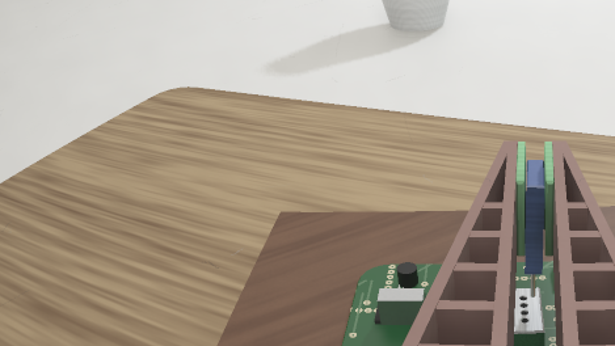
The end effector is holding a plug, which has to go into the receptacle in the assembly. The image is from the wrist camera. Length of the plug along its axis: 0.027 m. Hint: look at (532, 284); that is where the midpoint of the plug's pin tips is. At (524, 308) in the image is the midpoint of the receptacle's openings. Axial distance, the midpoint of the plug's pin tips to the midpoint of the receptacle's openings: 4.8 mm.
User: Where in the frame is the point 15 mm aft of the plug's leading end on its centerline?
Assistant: (534, 225)

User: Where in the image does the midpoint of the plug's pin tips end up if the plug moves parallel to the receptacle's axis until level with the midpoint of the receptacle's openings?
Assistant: (532, 302)

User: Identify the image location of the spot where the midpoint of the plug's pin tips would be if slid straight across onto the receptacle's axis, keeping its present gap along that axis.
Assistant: (523, 291)

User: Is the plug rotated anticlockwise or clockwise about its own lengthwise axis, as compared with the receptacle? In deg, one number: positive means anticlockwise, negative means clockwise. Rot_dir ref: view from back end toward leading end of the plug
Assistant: -3

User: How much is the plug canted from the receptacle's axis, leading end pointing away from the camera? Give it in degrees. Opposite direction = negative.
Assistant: 0

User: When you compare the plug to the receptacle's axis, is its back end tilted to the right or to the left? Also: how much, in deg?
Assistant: 1° right

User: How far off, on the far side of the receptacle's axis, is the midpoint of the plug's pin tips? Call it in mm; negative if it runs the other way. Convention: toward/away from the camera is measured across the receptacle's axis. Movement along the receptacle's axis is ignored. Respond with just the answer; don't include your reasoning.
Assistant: 2.2

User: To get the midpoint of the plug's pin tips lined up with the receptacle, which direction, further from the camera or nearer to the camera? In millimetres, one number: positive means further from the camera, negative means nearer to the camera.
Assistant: -2.2

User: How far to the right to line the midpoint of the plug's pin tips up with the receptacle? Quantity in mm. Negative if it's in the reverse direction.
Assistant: -1.9

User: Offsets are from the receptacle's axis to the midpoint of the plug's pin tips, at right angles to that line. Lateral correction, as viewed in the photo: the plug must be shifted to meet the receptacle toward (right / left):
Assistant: Left

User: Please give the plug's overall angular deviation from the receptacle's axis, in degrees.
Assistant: 1
